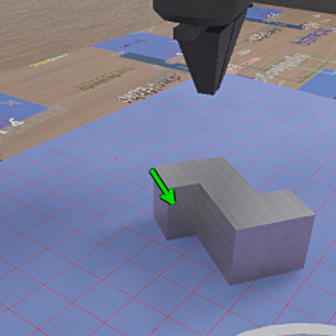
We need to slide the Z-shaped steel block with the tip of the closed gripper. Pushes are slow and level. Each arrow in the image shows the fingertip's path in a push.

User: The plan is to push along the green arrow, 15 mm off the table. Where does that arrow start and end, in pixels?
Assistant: From (152, 170) to (172, 202)

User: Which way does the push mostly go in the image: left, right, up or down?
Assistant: down

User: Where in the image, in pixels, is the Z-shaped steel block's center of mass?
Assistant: (226, 215)

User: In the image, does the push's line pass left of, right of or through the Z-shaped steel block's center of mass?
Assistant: Left of it

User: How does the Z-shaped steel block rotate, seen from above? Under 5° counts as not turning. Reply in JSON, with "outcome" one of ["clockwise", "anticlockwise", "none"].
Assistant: {"outcome": "anticlockwise"}
